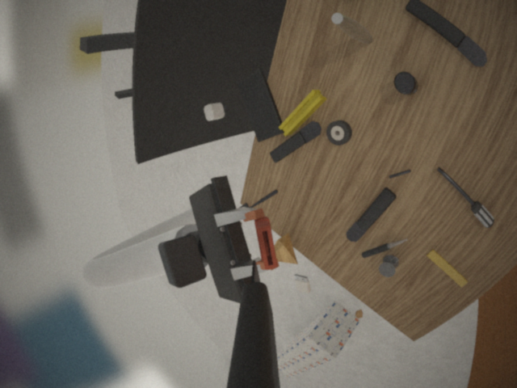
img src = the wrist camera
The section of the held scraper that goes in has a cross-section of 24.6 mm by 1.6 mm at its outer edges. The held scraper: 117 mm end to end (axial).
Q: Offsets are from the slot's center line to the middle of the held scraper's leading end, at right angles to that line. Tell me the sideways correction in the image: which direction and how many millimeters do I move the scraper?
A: Right, 10 mm
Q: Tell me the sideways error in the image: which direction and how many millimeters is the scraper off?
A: Left, 10 mm
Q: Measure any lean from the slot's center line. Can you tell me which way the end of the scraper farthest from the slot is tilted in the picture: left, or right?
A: Left
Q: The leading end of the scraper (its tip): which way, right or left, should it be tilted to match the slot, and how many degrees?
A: Left, 2°
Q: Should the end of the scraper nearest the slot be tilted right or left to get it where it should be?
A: left
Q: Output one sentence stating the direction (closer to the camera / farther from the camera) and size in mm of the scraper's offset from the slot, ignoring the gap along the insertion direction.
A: The scraper is 9 mm farther from the camera.
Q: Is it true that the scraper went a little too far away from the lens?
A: Yes
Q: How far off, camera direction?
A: 9 mm too far from the camera.
